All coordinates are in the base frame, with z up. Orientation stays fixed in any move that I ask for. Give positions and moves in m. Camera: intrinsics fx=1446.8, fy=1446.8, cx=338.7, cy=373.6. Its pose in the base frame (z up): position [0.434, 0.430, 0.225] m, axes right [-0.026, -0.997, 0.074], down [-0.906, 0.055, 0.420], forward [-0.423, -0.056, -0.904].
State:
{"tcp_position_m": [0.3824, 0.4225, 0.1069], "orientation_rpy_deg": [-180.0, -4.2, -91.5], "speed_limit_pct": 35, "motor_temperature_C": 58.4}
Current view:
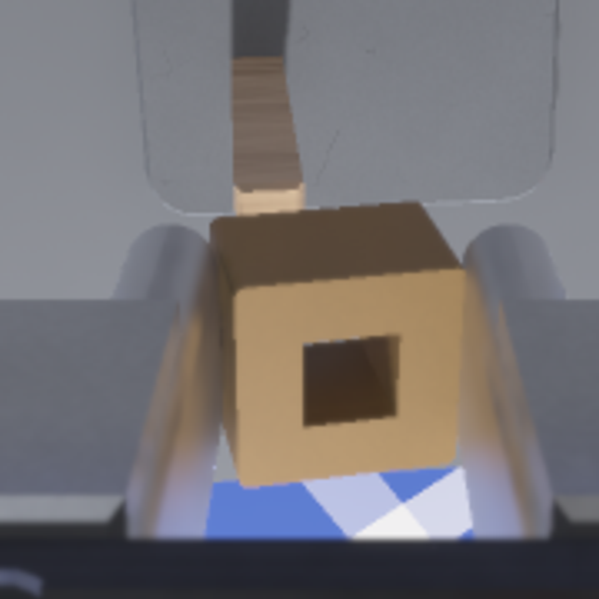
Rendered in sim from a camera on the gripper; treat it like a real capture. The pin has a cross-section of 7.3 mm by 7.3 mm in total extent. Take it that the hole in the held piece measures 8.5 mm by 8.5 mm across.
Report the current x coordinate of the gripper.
0.3824

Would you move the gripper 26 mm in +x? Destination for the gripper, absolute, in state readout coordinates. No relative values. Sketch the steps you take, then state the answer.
Now at [0.3824, 0.4225, 0.1069]
Move by [0.0260, 0.0000, 0.0000]
x: 0.3824 + 0.0260 = 0.4084
y: 0.4225 + 0.0000 = 0.4225
z: 0.1069 + 0.0000 = 0.1069
Answer: [0.4084, 0.4225, 0.1069]
